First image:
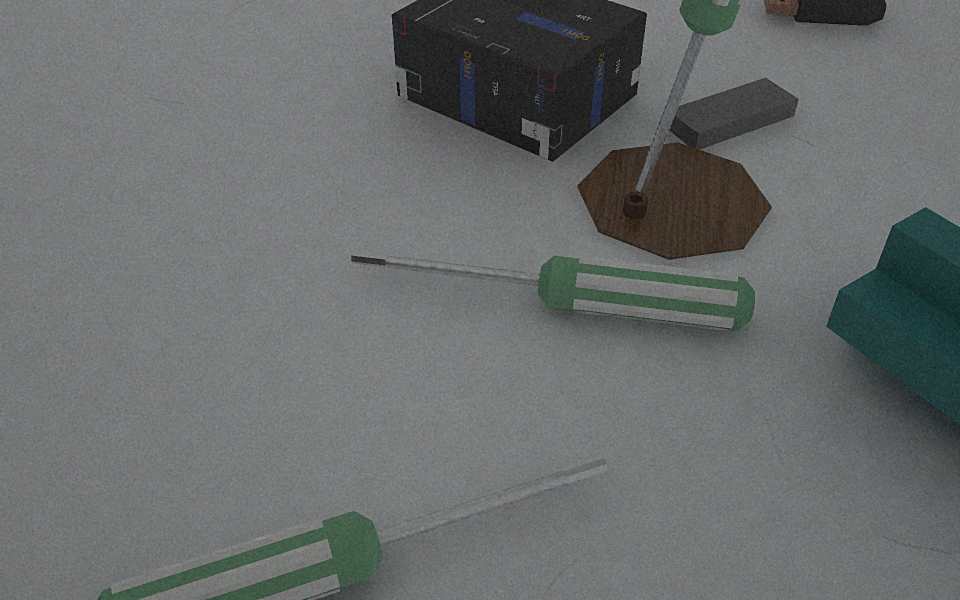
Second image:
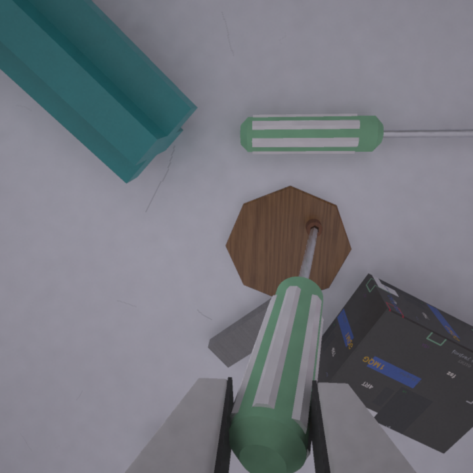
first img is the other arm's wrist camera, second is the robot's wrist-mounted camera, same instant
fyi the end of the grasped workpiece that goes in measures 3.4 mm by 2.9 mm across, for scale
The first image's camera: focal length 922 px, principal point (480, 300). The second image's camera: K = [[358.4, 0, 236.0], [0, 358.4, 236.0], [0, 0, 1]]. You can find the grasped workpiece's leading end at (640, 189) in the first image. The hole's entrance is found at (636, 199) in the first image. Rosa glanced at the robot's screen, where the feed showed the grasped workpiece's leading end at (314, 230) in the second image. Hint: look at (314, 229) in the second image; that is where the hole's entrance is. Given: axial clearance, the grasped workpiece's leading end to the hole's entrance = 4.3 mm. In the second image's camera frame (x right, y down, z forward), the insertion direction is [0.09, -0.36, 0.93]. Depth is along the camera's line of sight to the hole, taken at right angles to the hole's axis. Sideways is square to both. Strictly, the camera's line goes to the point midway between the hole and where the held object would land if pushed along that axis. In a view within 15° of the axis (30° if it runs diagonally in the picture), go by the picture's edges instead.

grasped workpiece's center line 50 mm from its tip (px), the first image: (697, 38)
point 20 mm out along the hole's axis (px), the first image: (644, 143)
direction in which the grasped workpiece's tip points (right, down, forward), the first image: [-0.18, 0.71, 0.68]
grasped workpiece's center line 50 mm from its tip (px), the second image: (301, 287)
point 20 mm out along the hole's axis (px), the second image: (320, 246)
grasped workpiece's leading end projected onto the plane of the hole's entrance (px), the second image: (313, 227)
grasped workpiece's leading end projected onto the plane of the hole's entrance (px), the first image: (638, 201)

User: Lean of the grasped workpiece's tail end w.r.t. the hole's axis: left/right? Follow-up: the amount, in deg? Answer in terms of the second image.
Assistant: left, 10.5°

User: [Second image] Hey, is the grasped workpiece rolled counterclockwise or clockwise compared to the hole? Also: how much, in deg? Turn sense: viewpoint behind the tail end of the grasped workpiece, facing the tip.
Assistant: Hard to tell from this view: probably between 26.0° clockwise and 6.0° counterclockwise. A closer look or another angle would help.

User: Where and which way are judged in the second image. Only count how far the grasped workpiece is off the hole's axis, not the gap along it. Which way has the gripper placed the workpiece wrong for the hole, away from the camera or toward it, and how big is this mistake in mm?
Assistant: Toward the camera, 1.1 mm.

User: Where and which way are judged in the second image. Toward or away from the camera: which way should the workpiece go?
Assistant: Away from the camera
